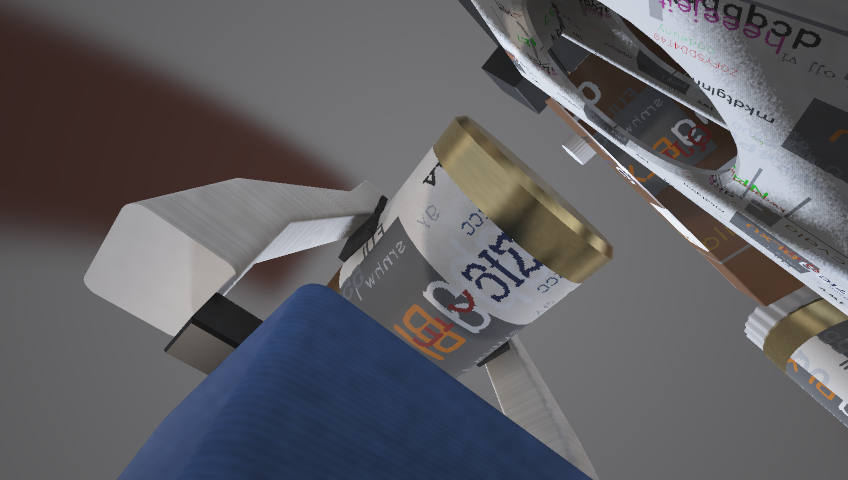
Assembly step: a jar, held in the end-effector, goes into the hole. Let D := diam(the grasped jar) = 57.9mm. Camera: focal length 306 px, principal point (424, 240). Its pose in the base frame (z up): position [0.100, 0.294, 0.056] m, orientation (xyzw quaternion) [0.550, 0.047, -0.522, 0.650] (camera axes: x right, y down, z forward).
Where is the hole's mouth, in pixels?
(607, 92)

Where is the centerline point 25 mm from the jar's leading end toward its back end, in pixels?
(478, 238)

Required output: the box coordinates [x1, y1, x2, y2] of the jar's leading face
[466, 115, 612, 247]

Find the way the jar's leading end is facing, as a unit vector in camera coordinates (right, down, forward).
[0.61, -0.69, -0.40]

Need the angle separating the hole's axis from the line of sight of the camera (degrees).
76°

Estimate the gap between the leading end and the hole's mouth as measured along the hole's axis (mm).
25.6 mm

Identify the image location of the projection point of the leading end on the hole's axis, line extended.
(528, 169)

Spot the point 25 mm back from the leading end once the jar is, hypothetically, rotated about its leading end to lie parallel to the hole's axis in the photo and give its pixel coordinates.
(476, 236)

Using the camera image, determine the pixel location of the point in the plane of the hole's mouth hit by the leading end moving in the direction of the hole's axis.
(616, 102)

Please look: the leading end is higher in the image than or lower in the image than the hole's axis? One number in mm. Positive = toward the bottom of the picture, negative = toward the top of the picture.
3.4

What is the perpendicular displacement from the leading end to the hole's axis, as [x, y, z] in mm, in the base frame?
[-2.4, 2.8, 0.0]

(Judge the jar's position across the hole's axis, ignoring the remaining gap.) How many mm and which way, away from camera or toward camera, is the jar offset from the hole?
1.3 mm away from the camera.

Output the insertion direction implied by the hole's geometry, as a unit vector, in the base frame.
[0.00, 0.00, -1.00]

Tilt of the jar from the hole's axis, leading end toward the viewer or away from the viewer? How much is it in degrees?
Toward, 1°

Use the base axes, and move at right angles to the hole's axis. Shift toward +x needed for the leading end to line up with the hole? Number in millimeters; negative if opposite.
-2.4

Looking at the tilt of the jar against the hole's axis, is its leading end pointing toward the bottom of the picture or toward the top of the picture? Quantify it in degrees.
Up, 2°

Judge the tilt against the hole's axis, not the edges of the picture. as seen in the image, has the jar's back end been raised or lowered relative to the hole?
it's been lowered.
